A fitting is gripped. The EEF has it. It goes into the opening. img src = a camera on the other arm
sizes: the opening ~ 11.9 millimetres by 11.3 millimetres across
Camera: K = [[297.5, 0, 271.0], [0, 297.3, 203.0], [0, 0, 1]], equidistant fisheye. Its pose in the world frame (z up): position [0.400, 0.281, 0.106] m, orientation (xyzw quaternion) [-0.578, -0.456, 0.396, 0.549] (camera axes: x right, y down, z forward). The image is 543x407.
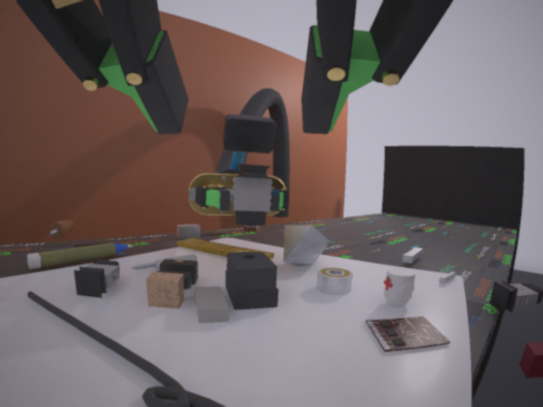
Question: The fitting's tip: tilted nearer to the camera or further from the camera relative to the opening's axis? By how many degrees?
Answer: 0°

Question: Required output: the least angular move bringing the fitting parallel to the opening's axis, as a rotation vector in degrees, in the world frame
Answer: [1, 0, 0]

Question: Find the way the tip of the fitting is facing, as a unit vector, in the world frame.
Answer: [0.00, -0.02, -1.00]

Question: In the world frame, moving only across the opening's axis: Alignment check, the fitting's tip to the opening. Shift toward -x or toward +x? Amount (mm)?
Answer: Hard to tell from this view: probably between 7.0 mm -x and 5.0 mm +x. A closer look or another angle would help.

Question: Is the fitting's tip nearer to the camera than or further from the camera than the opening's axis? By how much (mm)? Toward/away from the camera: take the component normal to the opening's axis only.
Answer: Unclear from this view: probably between 8.0 mm nearer and 7.0 mm further. I'd look again from closer, or from another side.

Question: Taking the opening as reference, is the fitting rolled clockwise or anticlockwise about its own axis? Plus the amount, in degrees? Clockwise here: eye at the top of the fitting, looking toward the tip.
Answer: Can't tell exactly from this view: somewhere between 26° clockwise and 10° anticlockwise. I'd look again from closer, or from another side.

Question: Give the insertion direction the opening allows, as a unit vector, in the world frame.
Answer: [0.00, 0.00, -1.00]
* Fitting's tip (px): (249, 230)
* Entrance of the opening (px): (249, 256)
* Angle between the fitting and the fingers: 90°
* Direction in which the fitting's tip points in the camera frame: [-0.06, 1.00, 0.08]
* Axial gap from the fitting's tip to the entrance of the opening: 23.7 mm
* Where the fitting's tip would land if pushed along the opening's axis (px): (249, 256)
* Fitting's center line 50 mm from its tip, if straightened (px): (251, 174)
